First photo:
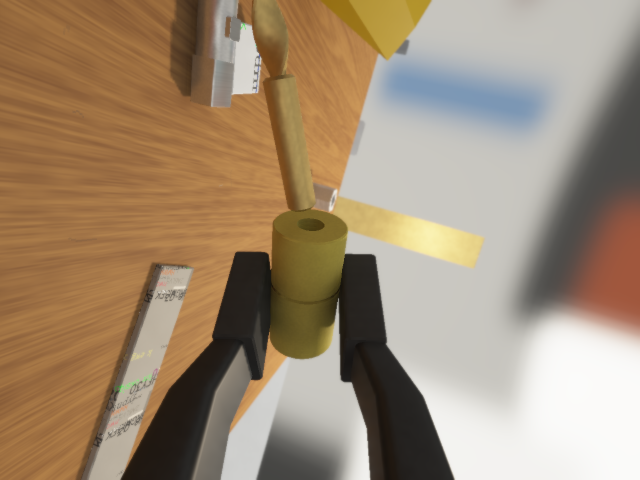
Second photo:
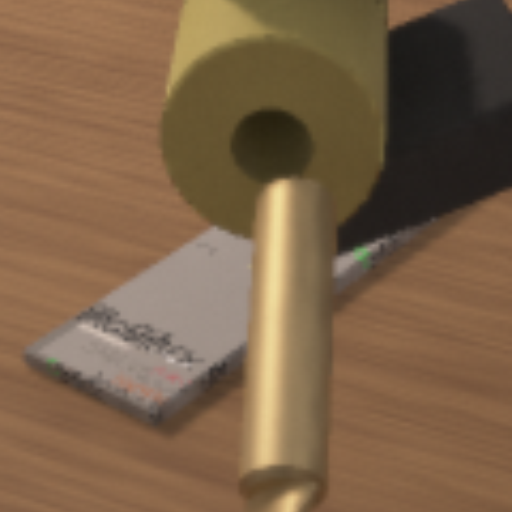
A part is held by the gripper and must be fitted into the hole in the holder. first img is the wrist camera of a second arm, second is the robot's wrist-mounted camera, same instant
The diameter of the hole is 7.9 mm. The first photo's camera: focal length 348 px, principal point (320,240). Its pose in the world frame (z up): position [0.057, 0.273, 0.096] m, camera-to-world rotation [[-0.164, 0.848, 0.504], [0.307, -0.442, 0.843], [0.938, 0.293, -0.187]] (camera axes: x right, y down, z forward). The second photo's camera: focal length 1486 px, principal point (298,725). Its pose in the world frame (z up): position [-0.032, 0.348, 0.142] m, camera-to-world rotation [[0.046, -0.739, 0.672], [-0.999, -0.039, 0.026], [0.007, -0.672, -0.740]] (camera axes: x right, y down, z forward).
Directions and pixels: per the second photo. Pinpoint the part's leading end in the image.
(296,201)

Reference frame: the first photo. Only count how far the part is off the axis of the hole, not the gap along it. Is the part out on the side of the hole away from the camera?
No

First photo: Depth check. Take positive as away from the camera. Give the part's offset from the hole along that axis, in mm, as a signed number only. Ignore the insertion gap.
-1.9

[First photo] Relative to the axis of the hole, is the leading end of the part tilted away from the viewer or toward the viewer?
Toward

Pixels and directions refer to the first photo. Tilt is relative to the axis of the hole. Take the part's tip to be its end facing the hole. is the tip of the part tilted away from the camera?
no

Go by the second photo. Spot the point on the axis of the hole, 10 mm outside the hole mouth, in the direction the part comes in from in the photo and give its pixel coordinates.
(265,208)

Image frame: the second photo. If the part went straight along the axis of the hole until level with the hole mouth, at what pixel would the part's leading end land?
(299,166)

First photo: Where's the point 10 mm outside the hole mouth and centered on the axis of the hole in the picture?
(313,191)

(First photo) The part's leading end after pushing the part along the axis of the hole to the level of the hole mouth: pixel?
(300,226)

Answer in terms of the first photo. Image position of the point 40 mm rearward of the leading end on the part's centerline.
(271,37)

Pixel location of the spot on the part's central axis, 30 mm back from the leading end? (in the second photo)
(283,474)

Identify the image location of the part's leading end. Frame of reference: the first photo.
(302,207)

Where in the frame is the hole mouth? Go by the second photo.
(272,147)

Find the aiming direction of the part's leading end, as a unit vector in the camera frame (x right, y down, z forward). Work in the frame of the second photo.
[0.04, -0.92, 0.40]

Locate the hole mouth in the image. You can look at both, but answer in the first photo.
(310,224)

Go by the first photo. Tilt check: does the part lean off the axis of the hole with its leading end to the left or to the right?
Right

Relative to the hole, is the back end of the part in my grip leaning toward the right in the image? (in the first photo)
No
